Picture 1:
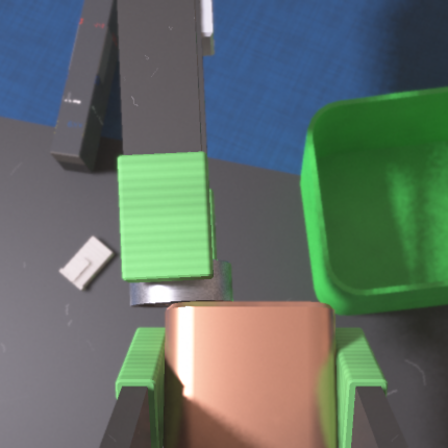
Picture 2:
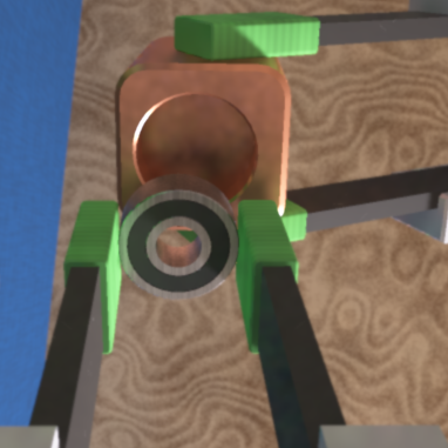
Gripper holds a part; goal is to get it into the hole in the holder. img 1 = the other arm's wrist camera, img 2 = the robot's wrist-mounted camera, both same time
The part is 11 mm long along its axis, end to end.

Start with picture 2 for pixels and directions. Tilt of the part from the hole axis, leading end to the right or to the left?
left
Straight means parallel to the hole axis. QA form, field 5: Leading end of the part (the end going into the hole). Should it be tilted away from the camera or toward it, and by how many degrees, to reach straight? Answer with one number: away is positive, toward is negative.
2°
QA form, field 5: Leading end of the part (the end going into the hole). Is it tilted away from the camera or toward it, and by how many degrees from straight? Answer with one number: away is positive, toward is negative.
-2°
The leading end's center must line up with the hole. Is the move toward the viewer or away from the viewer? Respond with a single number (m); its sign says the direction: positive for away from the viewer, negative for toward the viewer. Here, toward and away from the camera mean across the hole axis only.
-0.0194
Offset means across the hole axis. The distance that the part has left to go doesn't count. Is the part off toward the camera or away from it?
away
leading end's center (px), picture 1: (182, 304)
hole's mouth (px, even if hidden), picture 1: (247, 313)
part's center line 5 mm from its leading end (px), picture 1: (181, 287)
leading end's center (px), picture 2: (177, 227)
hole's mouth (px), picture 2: (195, 154)
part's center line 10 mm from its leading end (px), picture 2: (178, 244)
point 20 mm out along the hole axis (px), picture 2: (190, 178)
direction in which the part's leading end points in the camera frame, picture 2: [0.00, -0.37, 0.93]
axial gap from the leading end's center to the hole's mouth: 0.0033 m
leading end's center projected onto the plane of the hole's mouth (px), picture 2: (178, 222)
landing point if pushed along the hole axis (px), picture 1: (182, 315)
